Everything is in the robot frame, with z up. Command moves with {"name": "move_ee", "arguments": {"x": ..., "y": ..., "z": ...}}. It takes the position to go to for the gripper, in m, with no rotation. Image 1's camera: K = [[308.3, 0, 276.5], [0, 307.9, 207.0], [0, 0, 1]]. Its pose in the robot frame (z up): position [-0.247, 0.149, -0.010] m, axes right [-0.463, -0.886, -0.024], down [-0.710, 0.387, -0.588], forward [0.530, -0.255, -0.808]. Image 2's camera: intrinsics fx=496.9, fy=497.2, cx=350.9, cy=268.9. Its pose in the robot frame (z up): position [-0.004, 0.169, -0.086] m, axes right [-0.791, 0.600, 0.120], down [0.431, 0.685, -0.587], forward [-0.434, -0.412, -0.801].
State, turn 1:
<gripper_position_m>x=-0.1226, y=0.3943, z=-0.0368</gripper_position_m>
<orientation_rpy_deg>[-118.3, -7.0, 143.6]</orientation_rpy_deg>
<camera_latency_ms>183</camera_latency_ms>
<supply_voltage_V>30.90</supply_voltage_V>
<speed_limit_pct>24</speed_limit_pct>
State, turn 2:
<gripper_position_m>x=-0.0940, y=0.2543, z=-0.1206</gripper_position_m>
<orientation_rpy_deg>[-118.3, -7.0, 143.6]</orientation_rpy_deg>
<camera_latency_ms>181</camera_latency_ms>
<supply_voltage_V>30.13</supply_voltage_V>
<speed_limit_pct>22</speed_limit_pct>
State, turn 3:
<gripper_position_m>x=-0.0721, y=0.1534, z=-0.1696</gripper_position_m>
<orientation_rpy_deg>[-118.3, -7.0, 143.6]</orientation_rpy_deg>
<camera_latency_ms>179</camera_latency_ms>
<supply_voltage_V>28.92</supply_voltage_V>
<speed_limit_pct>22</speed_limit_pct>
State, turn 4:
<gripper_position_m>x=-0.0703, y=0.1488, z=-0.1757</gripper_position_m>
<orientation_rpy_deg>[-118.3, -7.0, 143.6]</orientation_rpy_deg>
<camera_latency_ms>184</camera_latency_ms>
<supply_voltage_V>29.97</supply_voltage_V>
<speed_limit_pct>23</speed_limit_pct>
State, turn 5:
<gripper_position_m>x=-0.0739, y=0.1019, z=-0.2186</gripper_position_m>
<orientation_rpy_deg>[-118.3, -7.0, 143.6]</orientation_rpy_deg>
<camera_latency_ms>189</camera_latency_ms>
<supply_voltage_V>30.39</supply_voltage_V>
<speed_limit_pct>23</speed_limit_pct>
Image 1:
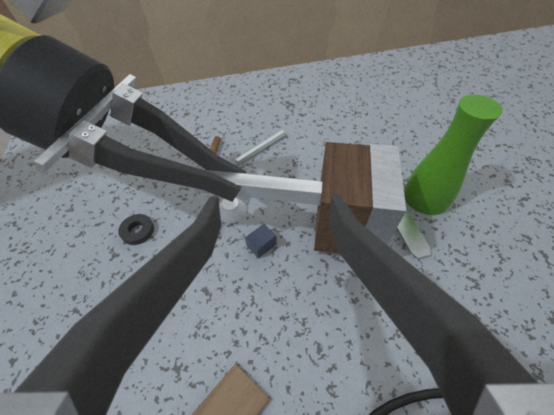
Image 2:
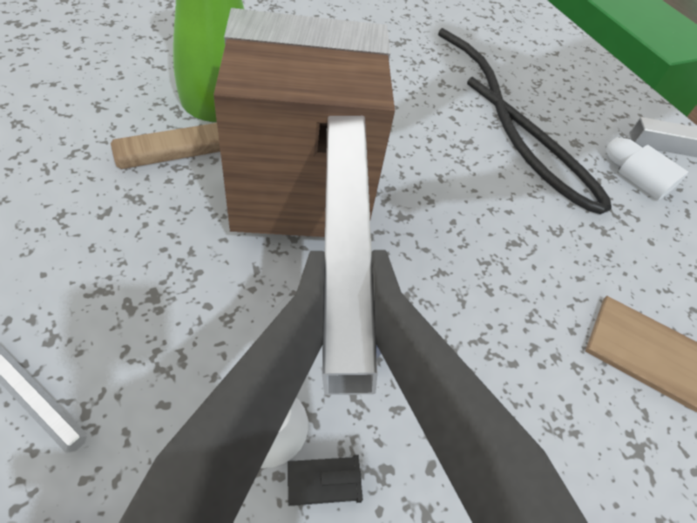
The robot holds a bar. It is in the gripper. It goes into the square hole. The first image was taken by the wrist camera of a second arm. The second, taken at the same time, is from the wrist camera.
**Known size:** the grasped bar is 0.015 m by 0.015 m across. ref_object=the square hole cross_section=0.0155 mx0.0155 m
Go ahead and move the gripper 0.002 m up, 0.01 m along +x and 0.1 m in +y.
{"name": "move_ee", "arguments": {"x": -0.0639, "y": 0.2019, "z": -0.2166}}
